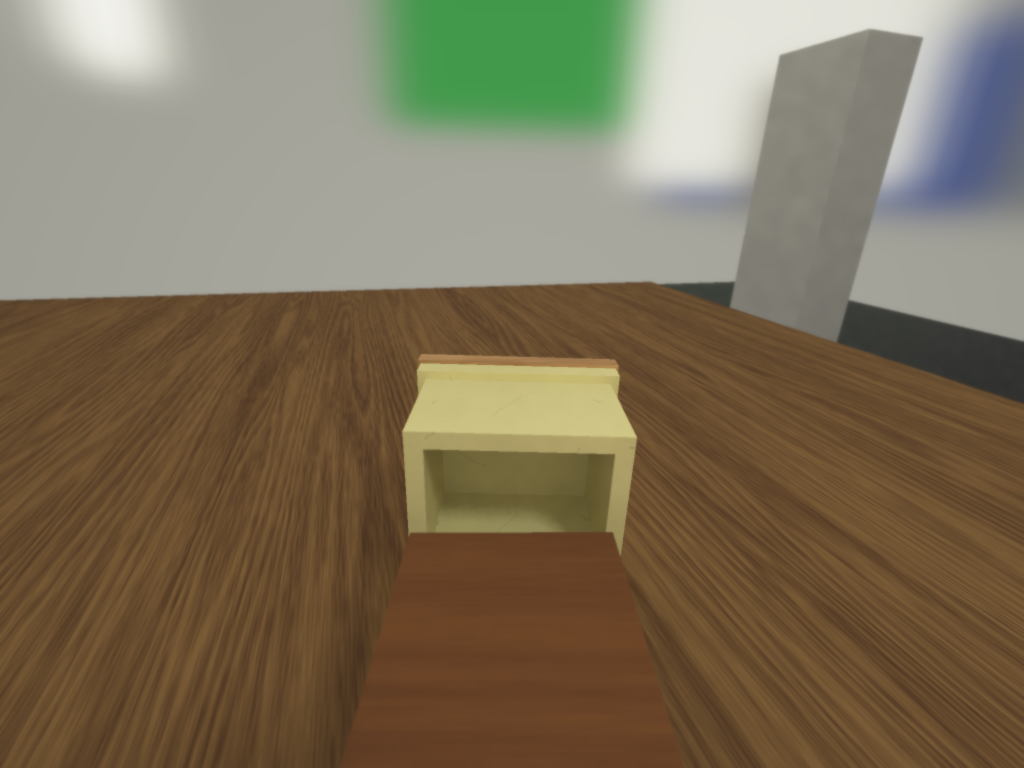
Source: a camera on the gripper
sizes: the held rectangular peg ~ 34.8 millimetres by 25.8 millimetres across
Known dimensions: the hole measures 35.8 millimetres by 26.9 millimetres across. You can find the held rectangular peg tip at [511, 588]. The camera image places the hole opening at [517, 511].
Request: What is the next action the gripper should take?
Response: Shift the held rectangular peg 0.0011 m right and 0.0086 m to the near side. Then slide it straight in.
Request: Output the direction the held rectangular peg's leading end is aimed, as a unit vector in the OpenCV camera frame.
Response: [0.00, -0.36, 0.93]
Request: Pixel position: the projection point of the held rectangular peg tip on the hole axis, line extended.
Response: [517, 550]
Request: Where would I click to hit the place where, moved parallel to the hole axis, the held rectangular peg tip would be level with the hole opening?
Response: [511, 547]
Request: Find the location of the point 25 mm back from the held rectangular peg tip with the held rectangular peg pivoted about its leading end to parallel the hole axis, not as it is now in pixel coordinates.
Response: [511, 728]
